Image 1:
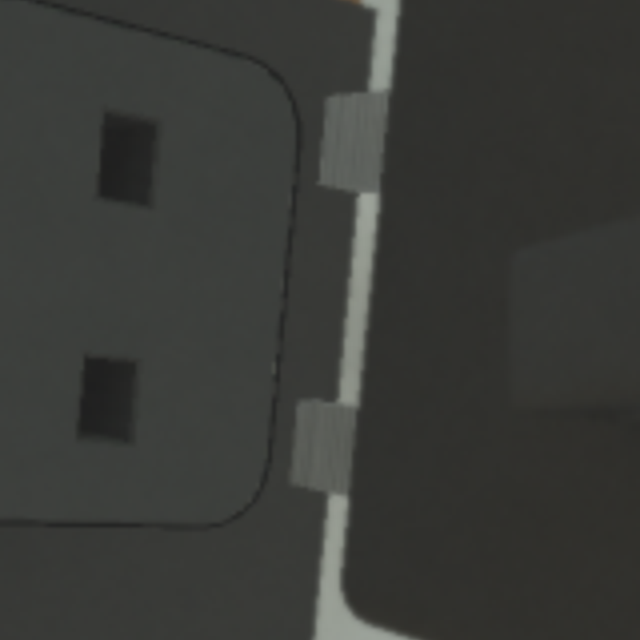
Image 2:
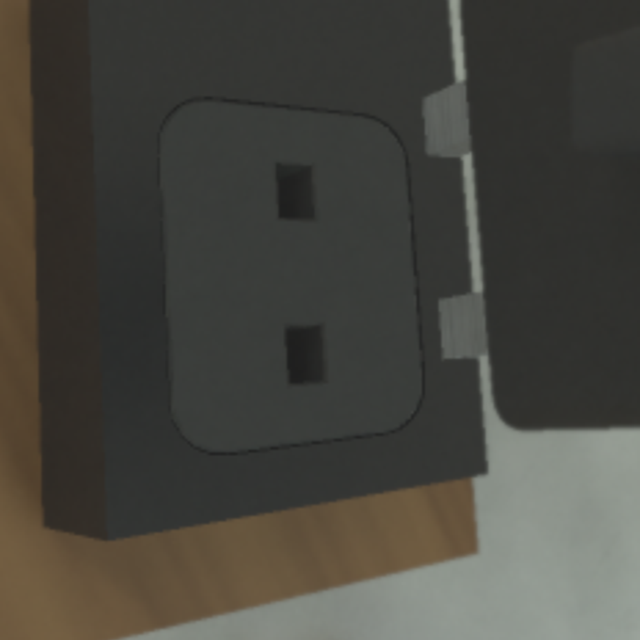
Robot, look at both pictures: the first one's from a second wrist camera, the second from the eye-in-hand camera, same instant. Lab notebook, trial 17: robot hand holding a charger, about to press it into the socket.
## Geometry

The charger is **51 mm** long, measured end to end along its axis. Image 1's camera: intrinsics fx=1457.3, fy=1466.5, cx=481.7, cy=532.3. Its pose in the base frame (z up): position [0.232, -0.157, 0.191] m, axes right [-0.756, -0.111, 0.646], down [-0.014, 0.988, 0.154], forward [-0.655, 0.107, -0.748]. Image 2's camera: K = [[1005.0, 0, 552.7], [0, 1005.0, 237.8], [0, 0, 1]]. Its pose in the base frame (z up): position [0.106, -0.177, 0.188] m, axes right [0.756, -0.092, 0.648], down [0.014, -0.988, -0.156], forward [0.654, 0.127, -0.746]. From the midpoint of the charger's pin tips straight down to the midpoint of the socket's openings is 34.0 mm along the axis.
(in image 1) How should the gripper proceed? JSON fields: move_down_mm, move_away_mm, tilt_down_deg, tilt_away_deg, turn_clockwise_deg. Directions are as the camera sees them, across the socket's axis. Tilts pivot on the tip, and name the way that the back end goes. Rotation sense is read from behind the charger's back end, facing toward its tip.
{"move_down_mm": -0.2, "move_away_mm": 0.0, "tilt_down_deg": 0, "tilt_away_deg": 0, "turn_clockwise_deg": 0}
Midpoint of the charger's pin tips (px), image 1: (326, 295)
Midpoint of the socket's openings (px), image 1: (118, 281)
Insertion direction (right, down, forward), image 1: [-0.65, -0.15, 0.75]
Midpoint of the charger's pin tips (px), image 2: (445, 228)
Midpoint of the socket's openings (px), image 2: (301, 271)
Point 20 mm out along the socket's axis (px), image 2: (378, 249)
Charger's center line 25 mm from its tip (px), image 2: (602, 182)
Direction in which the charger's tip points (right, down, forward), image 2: [-0.65, 0.16, 0.75]
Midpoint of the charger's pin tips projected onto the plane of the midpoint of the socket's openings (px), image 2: (301, 269)
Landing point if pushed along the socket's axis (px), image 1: (118, 283)
